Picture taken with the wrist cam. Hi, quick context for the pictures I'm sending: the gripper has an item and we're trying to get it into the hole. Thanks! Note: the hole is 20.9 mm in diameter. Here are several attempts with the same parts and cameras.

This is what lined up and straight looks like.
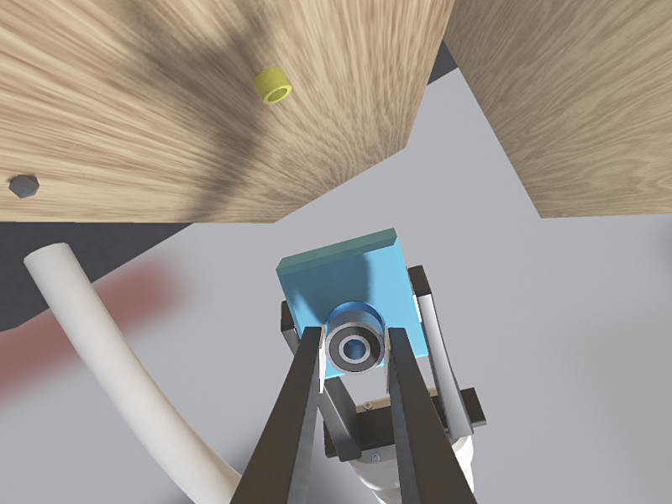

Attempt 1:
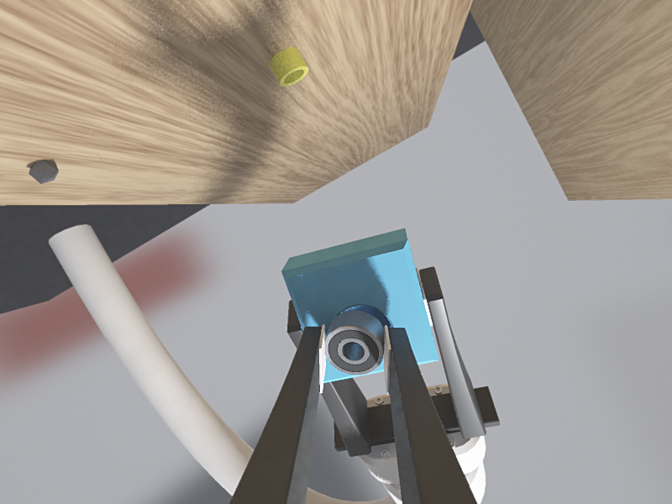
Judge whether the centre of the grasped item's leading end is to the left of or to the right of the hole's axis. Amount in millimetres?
Left, 1.8 mm

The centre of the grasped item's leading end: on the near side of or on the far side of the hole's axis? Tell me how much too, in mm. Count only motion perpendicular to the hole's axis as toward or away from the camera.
Far side, 0.2 mm

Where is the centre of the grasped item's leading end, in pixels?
(356, 334)

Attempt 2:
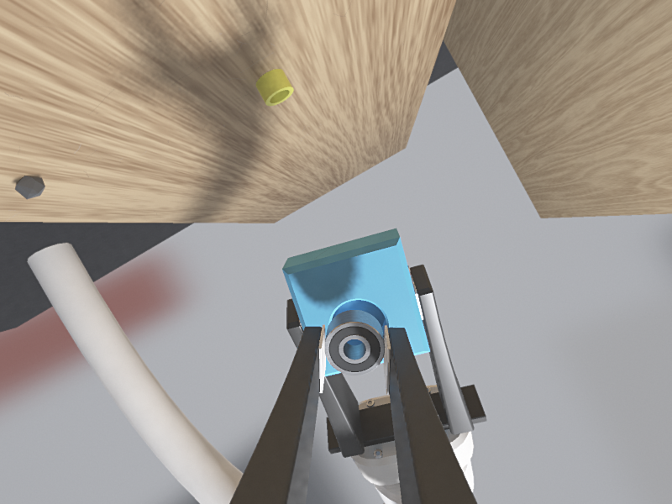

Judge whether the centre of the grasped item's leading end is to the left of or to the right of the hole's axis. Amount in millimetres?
Left, 1.5 mm

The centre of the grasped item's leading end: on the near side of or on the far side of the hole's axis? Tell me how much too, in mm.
Near side, 1.3 mm

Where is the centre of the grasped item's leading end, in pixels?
(354, 335)
